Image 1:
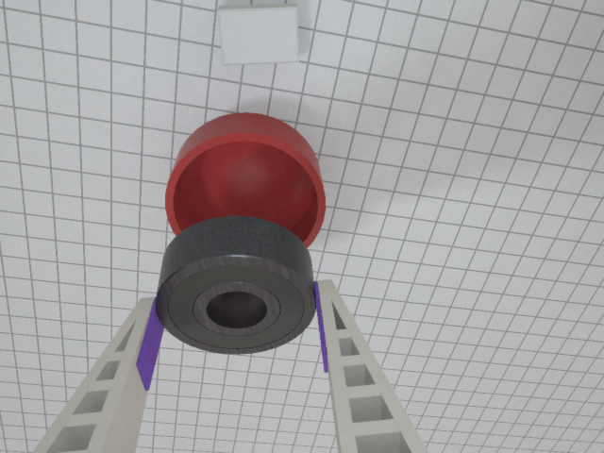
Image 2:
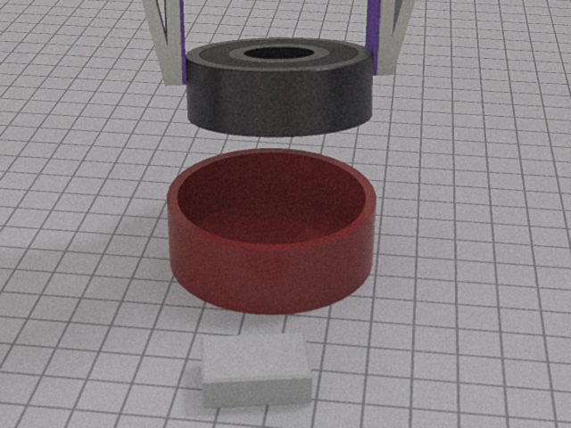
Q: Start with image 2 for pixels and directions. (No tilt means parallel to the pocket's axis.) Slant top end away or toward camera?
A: toward
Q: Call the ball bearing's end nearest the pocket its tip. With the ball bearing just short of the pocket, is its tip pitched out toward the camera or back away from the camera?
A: Out toward the camera
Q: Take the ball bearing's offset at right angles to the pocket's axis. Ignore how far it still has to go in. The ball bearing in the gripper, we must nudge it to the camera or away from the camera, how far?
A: To the camera, 13.5 mm.
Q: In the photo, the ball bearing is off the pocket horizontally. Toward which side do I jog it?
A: The left side
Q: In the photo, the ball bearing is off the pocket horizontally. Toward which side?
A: The right side
